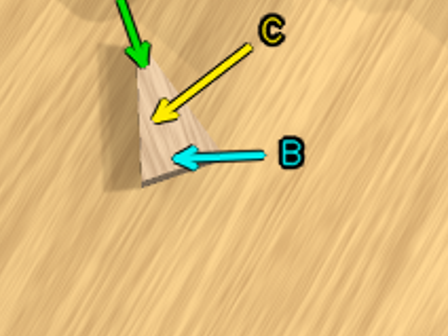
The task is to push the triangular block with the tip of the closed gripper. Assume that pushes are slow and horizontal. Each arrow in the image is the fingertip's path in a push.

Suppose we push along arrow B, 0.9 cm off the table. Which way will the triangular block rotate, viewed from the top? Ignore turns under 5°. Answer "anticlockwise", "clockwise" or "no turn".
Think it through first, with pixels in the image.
The push goes from (261, 155) to (177, 158).
In the image, it goes mostly left.
The center of mass is at (166, 127).
The push's line passes below the center of mass.
Pushing left, below the center of mass, turns it clockwise.
Answer: clockwise
